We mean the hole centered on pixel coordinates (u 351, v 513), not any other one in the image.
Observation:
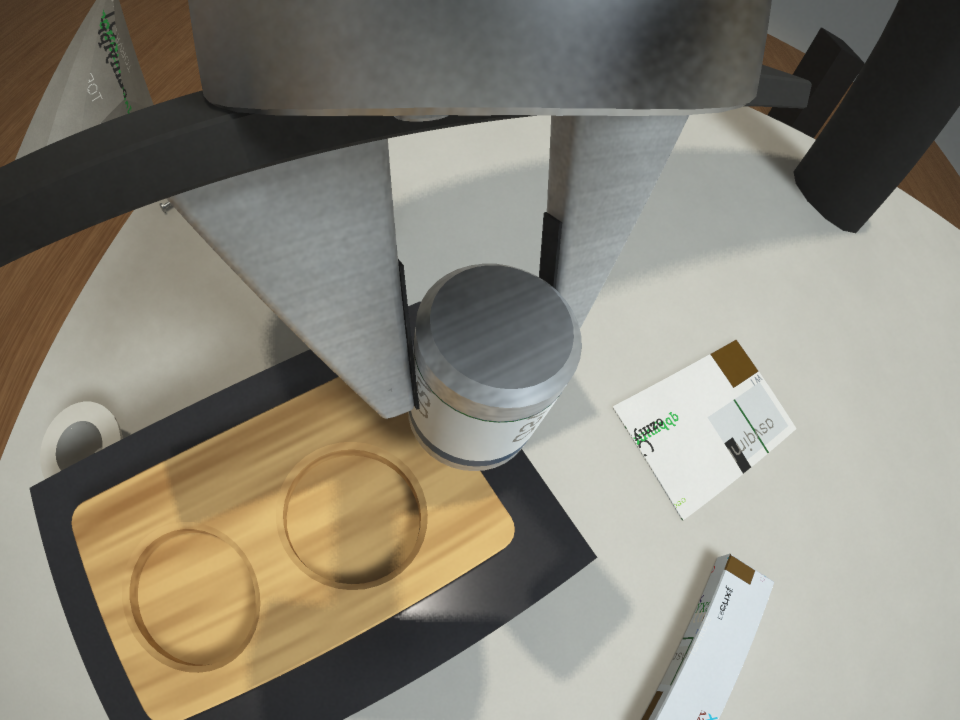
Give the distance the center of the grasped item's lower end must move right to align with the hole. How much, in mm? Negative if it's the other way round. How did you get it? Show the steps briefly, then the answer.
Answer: Lower end at (469, 414), hole at (351, 513)
Gap along the axis ≈ 15.6 mm
Pushed straight in, it lands at (459, 439)
Its miss has a component of 96.1 px right
Scale that way ≈ 4.36 px/mm
Offset = 96.1 / 4.36 = 22.0 mm
Answer: -22.0
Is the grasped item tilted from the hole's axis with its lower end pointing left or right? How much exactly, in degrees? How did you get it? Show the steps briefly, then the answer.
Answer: Lower end at (469, 414)
30 mm back along its center line: (496, 341)
If it were straight, that would be at (499, 340)
The difference has a component of 2.7 px left
At about 6.2 px/mm, that's 2.7 / 6.2 = 0.4 mm
Its top leans asin(0.4 / 30) = 1° that way, so its lower end points right
Answer: Right, 1 degree
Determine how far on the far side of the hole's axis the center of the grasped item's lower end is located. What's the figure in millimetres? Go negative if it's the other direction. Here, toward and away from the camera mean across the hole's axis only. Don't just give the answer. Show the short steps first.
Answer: Lower end at (469, 414), hole at (351, 513)
Gap along the axis ≈ 15.6 mm
Pushed straight in, it lands at (459, 439)
Its miss has a component of 90.9 px away from the camera
Scale that way ≈ 4.14 px/mm
Offset = 90.9 / 4.14 = 22.0 mm
Answer: 22.0
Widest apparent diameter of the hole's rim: 139 px
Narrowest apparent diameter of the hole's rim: 135 px
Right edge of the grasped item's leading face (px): (520, 422)
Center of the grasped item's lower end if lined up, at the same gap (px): (346, 497)
